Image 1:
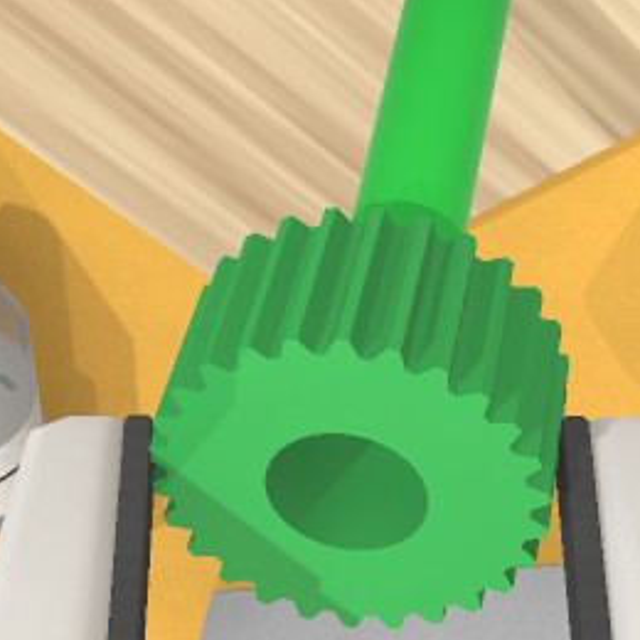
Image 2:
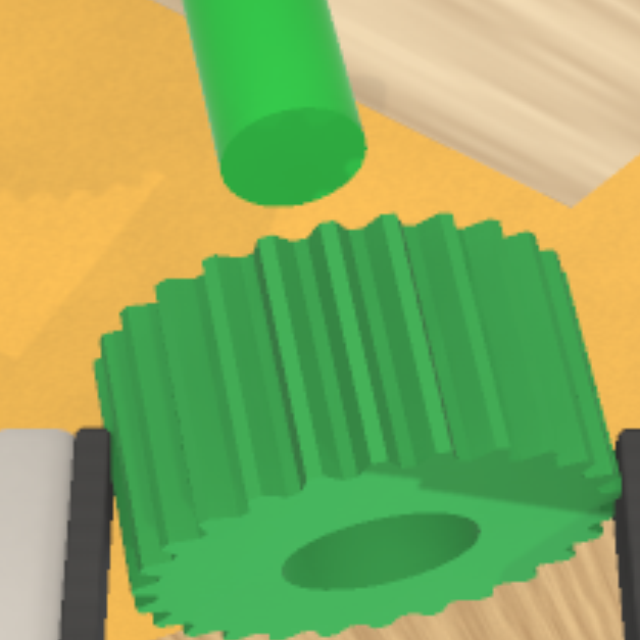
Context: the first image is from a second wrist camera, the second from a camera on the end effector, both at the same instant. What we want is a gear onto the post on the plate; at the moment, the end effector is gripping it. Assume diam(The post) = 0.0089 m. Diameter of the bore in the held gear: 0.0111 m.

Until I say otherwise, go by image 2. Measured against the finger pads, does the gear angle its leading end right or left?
left
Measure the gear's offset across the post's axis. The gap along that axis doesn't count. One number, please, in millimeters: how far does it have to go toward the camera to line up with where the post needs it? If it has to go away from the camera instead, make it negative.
+1.1 mm
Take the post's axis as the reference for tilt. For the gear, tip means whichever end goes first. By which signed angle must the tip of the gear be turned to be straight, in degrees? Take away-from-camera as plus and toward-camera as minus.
+12°
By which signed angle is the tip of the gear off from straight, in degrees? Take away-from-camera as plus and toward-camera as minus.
-12°
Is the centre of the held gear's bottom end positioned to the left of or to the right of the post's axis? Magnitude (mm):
left, 0.2 mm
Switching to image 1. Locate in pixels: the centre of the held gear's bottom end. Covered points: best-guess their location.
(380, 357)
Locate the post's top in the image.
(406, 239)
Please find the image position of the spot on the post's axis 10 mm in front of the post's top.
(384, 343)
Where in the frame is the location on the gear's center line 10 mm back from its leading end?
(355, 455)
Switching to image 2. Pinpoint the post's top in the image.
(293, 158)
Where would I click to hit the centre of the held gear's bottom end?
(332, 329)
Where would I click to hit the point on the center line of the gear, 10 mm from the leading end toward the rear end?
(367, 491)
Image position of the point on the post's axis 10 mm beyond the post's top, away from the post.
(326, 288)
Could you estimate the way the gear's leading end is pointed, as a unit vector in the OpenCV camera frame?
[-0.21, -0.88, 0.43]
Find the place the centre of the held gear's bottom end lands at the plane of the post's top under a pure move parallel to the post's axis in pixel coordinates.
(293, 170)
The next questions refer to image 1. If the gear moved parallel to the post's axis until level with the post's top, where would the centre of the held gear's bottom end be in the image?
(407, 230)
